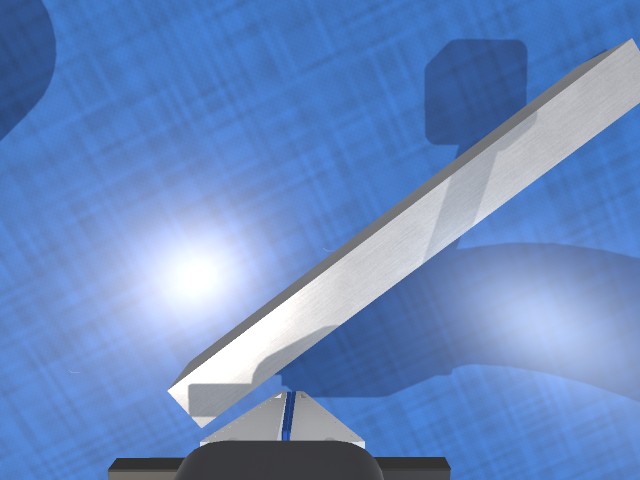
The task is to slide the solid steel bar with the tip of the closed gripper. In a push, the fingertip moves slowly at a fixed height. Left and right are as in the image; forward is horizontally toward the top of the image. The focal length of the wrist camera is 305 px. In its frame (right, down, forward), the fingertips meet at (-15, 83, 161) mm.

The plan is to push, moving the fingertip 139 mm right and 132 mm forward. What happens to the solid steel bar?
It slides along with almost no turn.

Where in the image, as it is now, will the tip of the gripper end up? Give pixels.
(575, 139)
